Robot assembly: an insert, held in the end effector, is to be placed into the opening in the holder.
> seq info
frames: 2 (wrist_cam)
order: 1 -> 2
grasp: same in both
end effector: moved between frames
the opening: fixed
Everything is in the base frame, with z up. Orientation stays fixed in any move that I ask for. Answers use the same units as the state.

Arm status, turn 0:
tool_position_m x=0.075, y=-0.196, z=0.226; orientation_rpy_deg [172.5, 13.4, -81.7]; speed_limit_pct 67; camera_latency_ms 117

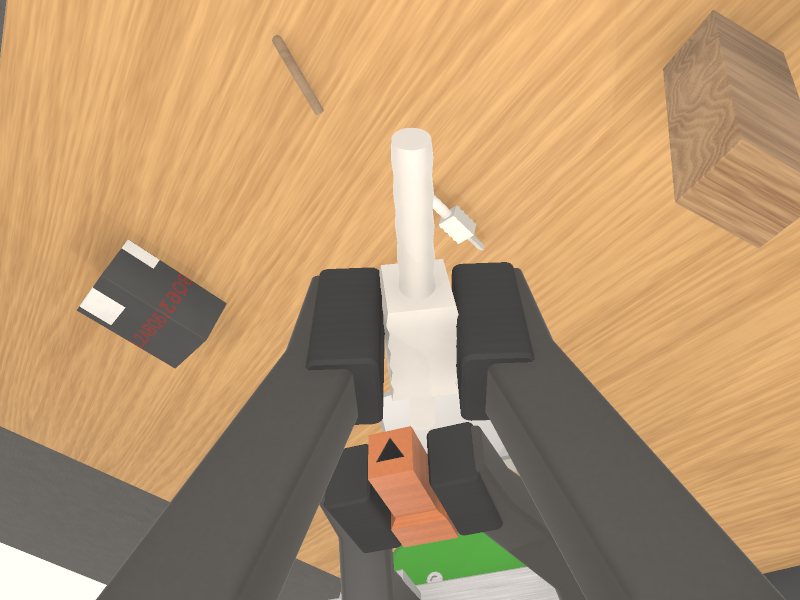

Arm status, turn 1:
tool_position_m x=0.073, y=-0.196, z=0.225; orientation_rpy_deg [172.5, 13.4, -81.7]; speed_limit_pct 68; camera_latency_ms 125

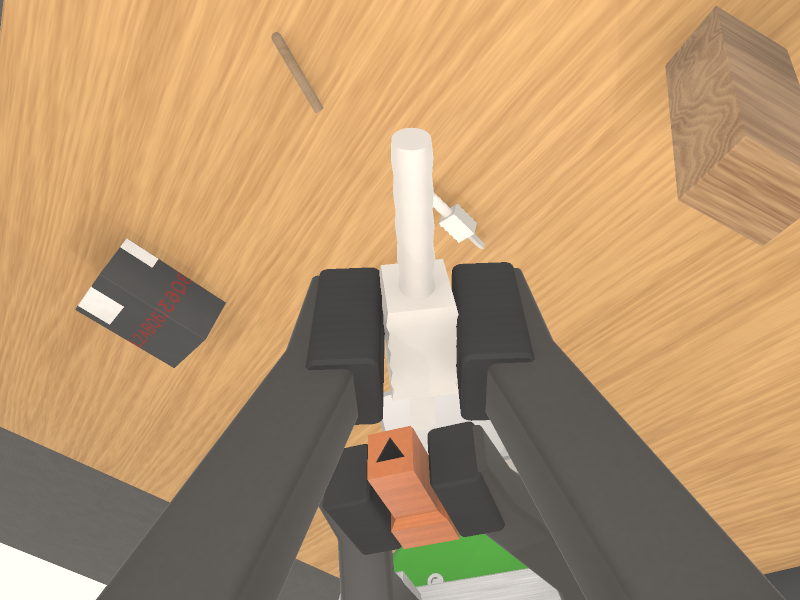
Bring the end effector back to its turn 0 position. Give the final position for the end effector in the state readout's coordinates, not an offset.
x=0.075, y=-0.196, z=0.226
